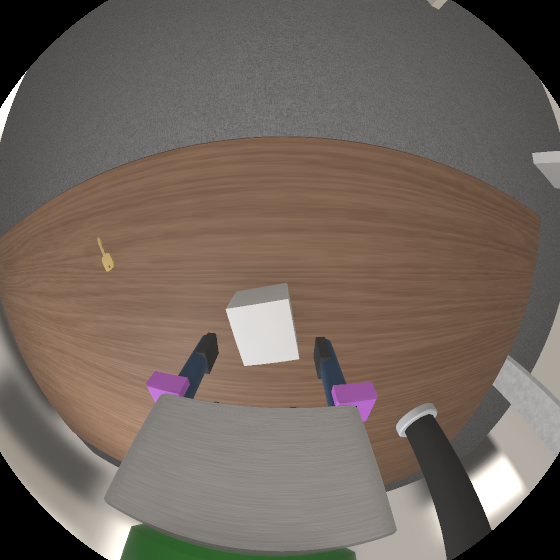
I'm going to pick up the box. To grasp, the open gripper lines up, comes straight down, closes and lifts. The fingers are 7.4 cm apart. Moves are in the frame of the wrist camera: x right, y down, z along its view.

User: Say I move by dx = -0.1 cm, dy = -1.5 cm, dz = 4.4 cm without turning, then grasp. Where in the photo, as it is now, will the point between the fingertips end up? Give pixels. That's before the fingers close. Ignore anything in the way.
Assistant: [267, 316]

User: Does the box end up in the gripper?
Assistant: Yes
